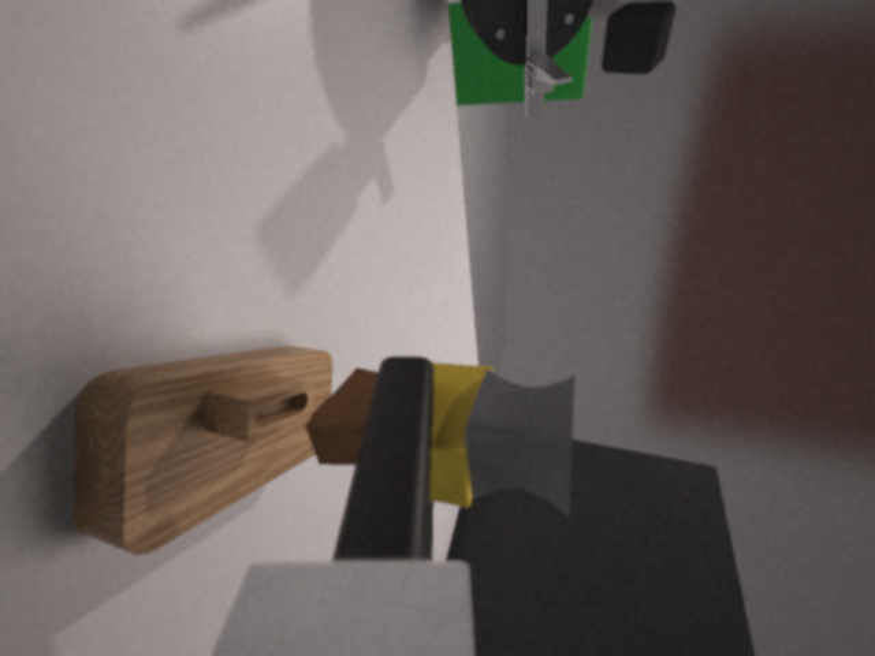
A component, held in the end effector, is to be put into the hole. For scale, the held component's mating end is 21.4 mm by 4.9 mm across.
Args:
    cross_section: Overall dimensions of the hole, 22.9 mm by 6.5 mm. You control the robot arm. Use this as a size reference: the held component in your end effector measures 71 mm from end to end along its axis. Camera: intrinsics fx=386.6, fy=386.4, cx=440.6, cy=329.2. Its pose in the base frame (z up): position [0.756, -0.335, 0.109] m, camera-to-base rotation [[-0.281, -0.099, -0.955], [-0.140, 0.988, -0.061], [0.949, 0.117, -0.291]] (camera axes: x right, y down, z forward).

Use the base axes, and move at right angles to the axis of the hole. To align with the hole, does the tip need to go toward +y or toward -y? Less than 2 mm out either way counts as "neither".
neither
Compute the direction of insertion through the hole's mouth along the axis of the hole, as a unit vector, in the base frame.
[0.00, 0.00, -1.00]
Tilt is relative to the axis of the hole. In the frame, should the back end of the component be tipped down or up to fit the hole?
down
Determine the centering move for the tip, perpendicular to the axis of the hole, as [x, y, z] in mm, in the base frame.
[1.1, 1.6, 0.0]
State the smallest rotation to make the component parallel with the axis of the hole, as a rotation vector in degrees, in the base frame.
[-4, -3, 0]
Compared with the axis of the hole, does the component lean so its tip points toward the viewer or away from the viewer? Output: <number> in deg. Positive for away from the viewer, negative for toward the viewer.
+4
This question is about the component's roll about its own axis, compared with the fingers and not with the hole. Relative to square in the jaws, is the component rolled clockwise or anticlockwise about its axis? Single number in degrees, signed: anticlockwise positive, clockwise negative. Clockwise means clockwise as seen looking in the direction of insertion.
0
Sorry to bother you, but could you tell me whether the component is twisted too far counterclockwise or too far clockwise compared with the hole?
Counterclockwise
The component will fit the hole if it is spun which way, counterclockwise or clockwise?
clockwise
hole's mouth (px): (284, 408)
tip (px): (319, 409)
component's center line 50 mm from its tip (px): (484, 430)
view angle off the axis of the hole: 54 degrees
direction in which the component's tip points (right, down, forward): [-0.94, -0.04, 0.33]
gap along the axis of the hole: 11.4 mm
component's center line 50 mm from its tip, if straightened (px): (484, 444)
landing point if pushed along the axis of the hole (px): (287, 403)
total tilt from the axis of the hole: 5 degrees
